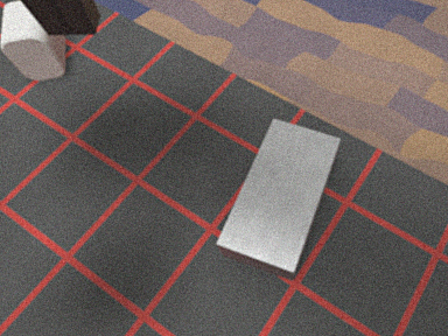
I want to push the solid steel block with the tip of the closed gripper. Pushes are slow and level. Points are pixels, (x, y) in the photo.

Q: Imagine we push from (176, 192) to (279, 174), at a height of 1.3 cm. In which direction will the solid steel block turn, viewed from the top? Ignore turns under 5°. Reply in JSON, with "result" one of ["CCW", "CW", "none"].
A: {"result": "CW"}
